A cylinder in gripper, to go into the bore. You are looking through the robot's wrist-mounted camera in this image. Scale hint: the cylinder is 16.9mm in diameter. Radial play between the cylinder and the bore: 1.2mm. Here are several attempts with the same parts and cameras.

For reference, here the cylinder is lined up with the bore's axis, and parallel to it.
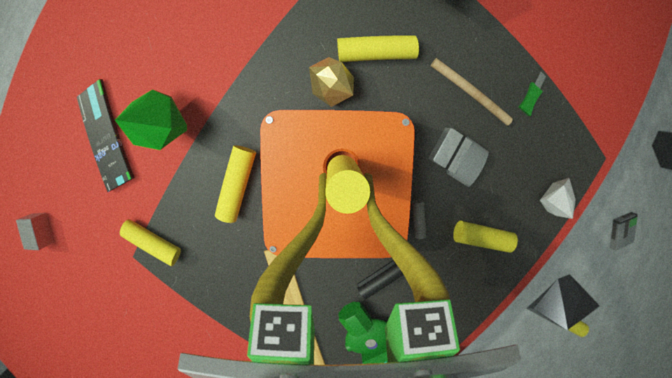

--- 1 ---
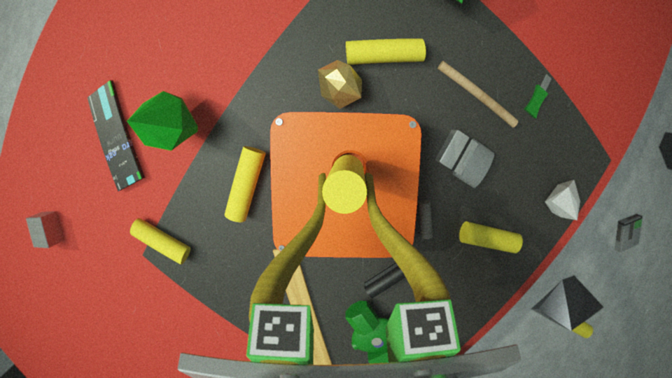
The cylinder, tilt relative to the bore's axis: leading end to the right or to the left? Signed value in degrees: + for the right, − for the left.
+3

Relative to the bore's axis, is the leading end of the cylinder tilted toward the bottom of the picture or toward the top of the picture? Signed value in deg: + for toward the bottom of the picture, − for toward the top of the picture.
0

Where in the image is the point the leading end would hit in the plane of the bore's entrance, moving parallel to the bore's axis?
[347, 166]

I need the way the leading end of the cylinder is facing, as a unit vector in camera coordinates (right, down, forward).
[0.06, -0.22, 0.97]

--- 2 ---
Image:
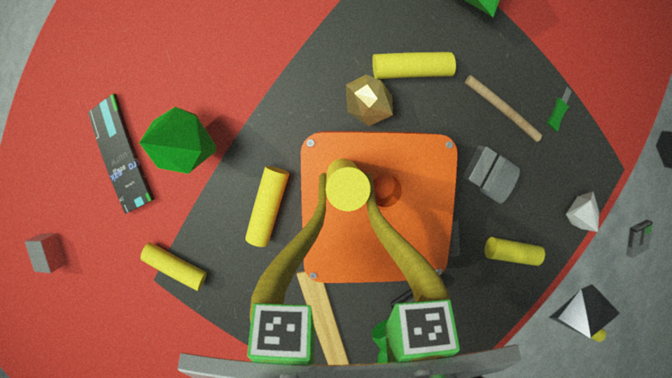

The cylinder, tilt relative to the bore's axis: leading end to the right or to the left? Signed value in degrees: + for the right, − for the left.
0

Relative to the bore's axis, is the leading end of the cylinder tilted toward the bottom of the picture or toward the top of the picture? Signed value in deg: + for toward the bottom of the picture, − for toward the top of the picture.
+2

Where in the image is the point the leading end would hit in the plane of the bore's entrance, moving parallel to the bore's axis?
[342, 173]

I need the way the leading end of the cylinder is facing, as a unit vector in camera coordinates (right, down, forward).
[-0.02, -0.16, 0.99]

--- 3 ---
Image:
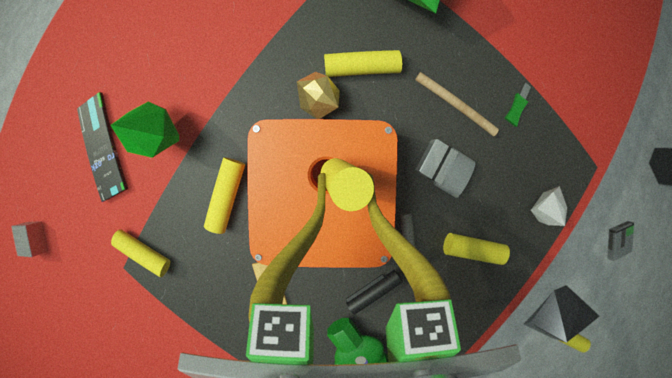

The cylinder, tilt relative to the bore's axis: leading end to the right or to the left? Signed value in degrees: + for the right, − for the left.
-5

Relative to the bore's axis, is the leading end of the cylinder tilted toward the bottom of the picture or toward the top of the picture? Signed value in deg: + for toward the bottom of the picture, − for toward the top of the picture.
-3

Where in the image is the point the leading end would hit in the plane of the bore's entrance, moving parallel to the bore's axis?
[335, 172]

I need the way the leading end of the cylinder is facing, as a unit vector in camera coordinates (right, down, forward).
[-0.11, -0.16, 0.98]

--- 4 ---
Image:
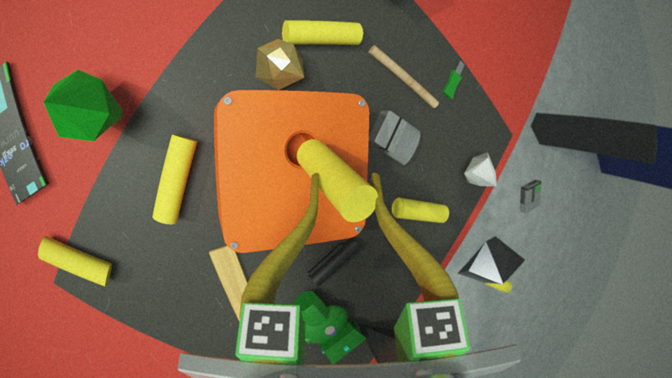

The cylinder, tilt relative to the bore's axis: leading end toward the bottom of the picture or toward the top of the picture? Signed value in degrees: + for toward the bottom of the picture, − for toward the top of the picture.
-15

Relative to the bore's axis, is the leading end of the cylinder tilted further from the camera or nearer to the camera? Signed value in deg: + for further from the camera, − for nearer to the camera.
-6

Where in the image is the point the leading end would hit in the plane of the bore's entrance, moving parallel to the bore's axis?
[305, 152]

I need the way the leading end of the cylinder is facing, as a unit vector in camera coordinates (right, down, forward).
[-0.41, -0.46, 0.79]

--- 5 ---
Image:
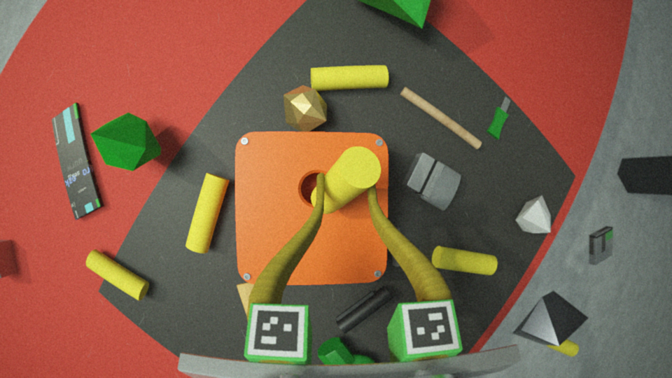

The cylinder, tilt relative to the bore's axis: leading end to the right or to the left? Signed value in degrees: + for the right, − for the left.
-9

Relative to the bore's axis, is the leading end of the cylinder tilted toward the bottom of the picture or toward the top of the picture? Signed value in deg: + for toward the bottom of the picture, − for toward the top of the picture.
+16

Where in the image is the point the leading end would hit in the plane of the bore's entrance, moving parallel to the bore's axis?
[324, 197]

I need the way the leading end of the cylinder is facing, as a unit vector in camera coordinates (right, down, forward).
[-0.27, 0.26, 0.93]

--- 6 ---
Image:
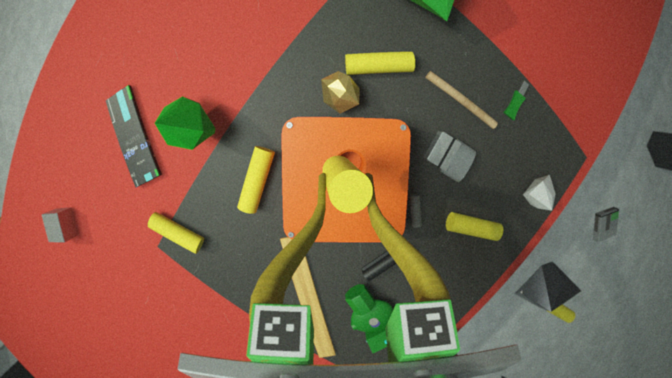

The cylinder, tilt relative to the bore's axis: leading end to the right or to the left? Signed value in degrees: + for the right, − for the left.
-4

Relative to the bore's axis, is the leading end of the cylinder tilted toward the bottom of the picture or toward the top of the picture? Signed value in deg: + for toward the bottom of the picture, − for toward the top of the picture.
0

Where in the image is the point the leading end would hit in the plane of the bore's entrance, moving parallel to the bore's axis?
[336, 160]

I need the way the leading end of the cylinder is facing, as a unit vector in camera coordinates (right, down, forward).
[-0.09, -0.21, 0.97]

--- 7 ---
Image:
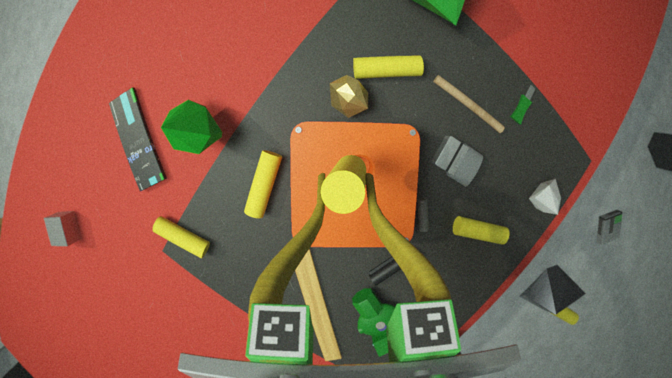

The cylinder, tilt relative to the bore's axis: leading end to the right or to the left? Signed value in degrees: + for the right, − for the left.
+7

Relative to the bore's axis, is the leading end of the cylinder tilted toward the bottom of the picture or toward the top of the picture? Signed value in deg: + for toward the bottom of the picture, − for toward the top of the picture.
0

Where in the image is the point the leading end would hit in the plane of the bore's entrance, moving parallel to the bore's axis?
[347, 160]

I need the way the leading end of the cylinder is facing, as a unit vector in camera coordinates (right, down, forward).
[0.11, -0.22, 0.97]
